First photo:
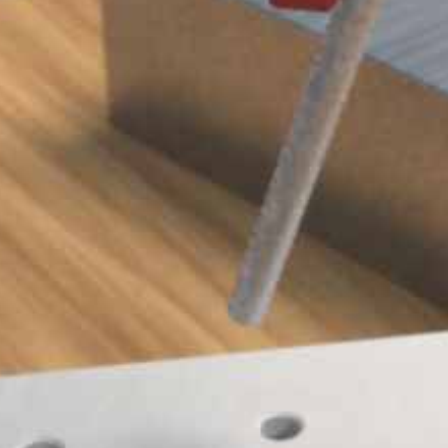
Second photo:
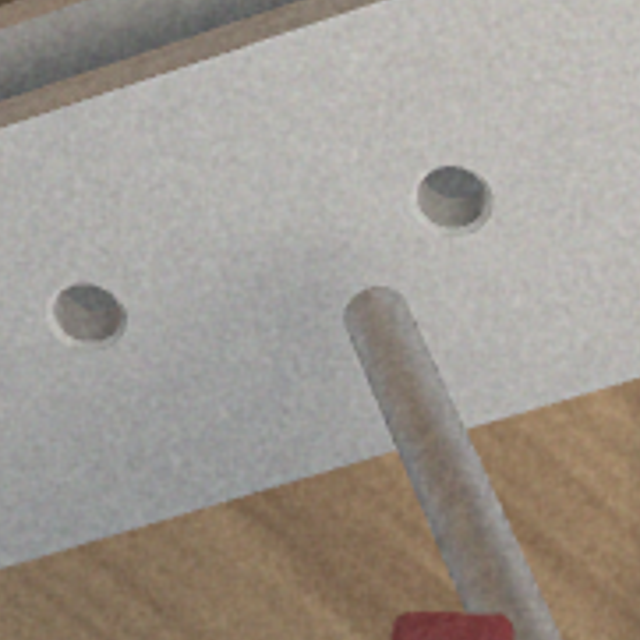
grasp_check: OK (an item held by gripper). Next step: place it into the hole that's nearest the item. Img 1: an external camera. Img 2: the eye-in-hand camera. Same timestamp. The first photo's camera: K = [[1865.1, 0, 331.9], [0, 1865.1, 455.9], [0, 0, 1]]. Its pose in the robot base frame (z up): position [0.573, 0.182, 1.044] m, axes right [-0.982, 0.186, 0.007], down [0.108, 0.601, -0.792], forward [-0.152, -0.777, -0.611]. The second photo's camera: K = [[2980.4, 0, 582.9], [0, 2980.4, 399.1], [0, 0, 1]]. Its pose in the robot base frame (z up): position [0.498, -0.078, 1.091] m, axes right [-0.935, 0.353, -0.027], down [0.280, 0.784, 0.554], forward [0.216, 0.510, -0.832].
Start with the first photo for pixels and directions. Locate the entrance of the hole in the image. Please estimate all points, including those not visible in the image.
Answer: (279, 425)
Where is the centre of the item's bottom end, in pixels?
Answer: (244, 313)
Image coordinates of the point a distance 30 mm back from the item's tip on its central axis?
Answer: (328, 86)
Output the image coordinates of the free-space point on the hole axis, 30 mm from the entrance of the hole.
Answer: (277, 197)
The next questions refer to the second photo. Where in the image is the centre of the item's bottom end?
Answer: (376, 314)
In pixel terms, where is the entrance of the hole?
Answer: (451, 201)
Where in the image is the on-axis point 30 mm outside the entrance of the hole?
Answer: (418, 452)
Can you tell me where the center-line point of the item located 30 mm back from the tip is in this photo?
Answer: (498, 591)
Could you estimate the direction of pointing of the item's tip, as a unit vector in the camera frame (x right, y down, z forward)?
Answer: [-0.28, -0.54, 0.80]
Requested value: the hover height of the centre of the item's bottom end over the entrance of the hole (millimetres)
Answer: 14.8 mm
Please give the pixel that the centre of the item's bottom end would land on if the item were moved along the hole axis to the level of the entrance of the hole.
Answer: (394, 198)
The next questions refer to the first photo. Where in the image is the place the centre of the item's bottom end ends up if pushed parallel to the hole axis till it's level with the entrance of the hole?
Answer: (247, 421)
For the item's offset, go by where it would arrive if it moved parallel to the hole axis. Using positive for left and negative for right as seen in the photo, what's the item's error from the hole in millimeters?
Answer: +3.7 mm
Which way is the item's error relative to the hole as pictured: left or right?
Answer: Left
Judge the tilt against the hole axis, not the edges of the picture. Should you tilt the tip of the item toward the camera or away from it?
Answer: toward
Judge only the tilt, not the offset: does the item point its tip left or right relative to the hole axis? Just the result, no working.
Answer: left
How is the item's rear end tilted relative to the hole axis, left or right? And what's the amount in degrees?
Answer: right, 17.4°
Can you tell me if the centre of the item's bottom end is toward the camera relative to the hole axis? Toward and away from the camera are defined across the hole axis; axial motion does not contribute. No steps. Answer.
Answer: no
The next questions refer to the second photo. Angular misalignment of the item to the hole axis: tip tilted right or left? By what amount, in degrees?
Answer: left, 17.8°
